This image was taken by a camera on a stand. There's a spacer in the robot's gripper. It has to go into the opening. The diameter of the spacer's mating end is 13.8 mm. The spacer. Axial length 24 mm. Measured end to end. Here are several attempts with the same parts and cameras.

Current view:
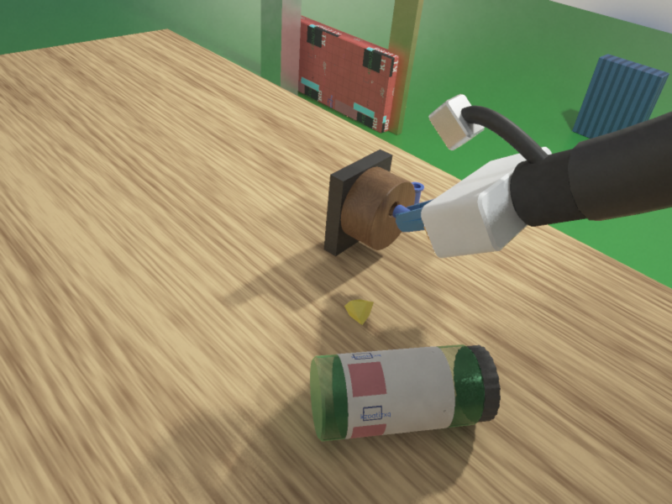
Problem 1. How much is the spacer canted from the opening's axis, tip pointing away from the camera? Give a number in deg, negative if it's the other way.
+7
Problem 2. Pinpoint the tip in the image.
x=397, y=211
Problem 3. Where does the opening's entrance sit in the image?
x=394, y=209

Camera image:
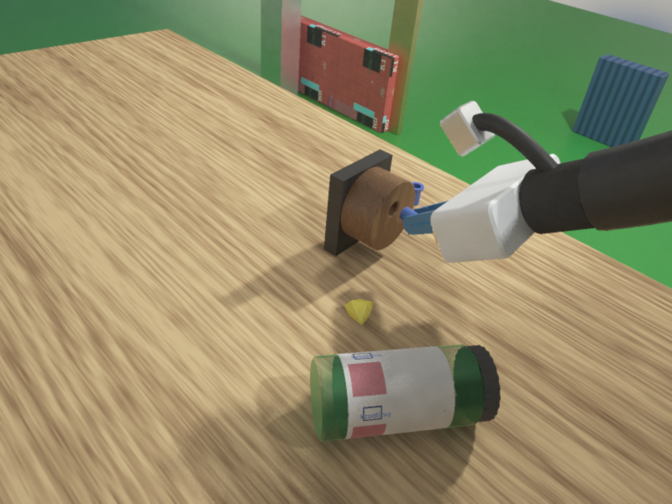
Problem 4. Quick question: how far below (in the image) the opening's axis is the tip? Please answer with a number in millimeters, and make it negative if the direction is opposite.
-1.2
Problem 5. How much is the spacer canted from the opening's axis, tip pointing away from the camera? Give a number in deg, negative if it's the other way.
+8
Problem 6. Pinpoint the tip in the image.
x=404, y=213
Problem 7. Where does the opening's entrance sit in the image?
x=394, y=209

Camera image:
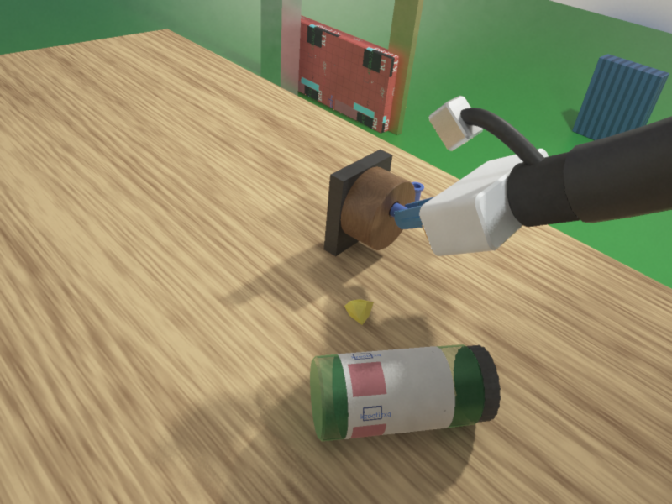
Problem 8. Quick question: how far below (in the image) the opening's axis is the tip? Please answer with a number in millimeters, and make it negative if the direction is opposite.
0.0
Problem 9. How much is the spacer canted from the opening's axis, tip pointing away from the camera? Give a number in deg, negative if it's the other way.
0
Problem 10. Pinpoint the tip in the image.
x=394, y=209
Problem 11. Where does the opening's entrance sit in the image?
x=394, y=209

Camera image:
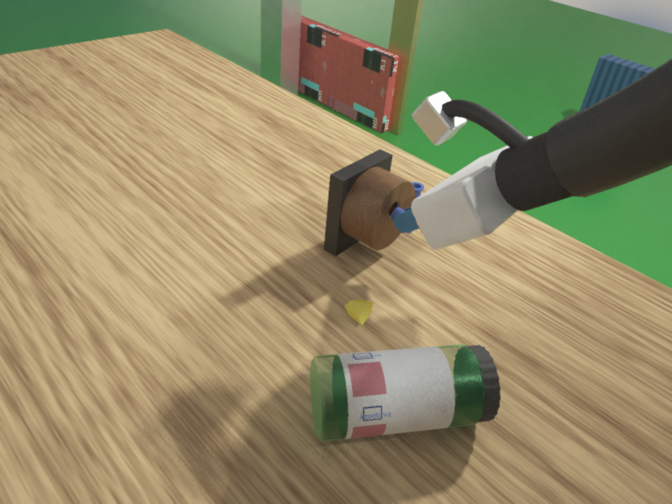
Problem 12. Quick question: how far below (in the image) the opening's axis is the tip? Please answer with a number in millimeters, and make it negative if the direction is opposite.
+2.7
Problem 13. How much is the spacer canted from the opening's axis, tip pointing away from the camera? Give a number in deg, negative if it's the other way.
-6
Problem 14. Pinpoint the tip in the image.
x=394, y=212
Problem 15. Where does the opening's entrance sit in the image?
x=394, y=209

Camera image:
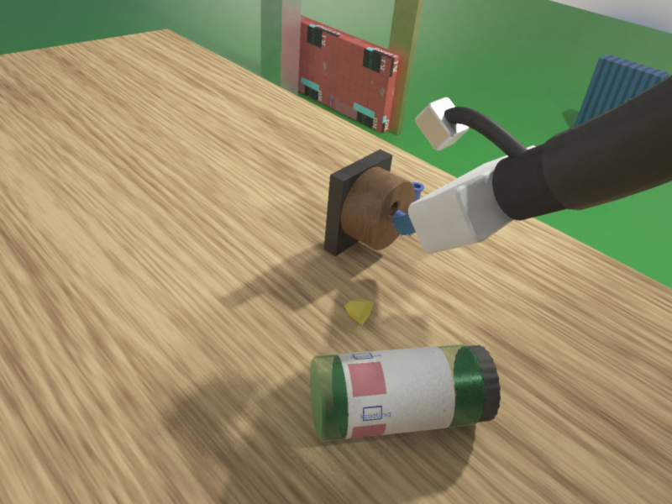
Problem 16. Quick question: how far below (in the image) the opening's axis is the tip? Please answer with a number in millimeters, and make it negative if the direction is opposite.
+5.1
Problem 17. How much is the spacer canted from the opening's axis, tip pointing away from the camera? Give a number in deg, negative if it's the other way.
-14
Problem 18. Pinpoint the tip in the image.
x=395, y=215
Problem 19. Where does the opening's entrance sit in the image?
x=394, y=209

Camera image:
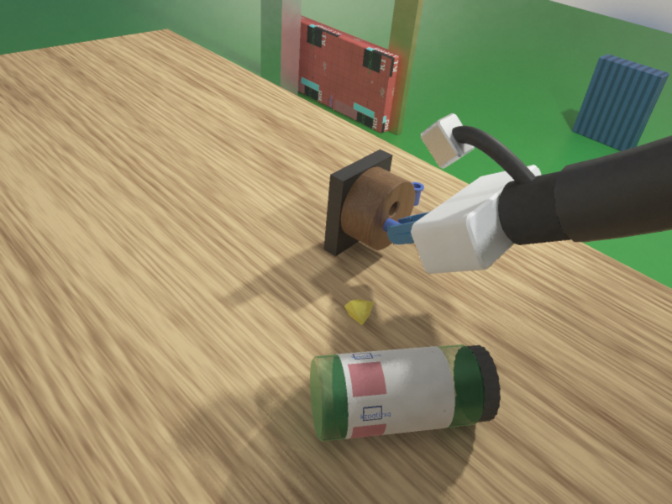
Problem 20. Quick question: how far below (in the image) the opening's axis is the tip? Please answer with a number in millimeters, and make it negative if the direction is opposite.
+16.5
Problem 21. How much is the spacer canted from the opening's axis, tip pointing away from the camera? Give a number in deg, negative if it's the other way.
-2
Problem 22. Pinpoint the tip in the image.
x=386, y=224
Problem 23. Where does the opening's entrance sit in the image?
x=394, y=209

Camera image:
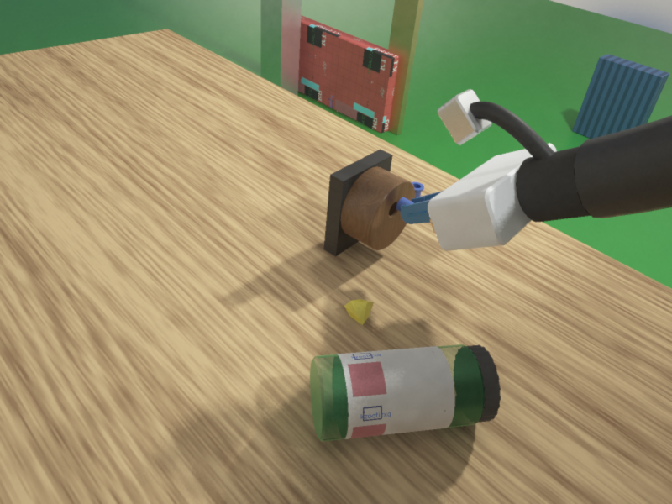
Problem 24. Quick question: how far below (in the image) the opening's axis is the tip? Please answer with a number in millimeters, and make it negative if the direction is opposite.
-7.8
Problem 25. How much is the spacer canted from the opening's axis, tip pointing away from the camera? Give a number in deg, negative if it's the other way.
-2
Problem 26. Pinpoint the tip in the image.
x=400, y=203
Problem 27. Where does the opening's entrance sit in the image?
x=394, y=209

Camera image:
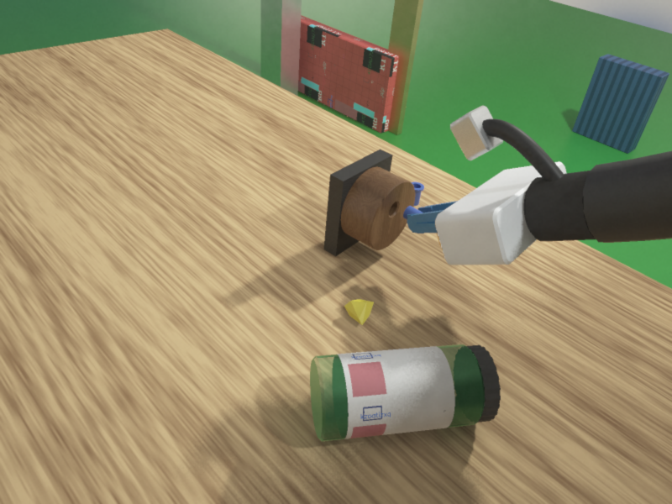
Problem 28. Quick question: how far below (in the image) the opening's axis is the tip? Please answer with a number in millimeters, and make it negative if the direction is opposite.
-3.5
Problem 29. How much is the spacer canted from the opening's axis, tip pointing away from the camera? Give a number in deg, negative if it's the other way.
+6
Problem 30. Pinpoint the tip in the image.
x=407, y=212
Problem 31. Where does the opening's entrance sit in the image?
x=394, y=209
